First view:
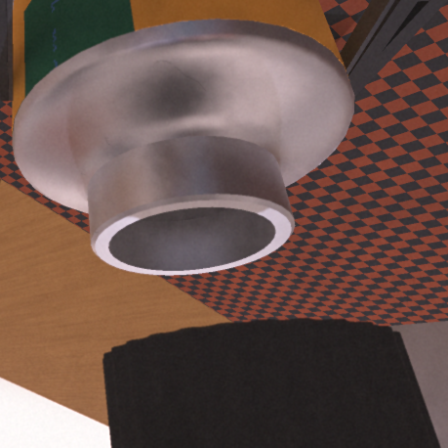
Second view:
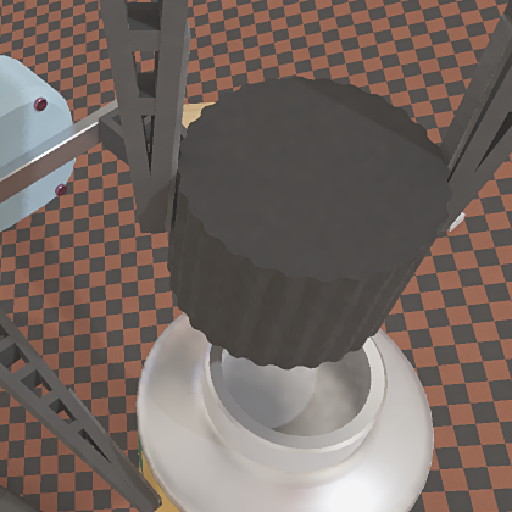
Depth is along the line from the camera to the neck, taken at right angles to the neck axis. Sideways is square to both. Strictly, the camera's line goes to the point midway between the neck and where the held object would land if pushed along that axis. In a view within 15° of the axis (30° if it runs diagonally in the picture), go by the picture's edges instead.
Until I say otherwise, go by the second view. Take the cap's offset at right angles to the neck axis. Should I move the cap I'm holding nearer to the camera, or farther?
I should move it nearer.
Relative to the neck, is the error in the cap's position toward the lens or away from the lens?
Away from the lens
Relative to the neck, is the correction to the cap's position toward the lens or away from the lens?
Toward the lens
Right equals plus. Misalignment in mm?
-9.1 mm
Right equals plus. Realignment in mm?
9.1 mm
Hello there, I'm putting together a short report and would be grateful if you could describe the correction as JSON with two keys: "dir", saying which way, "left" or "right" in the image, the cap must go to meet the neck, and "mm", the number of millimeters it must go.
{"dir": "right", "mm": 9.1}
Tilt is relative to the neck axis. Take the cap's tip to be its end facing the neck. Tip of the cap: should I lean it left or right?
Right.
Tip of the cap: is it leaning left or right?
Left.
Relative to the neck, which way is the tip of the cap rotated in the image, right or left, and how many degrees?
Left, 2 degrees
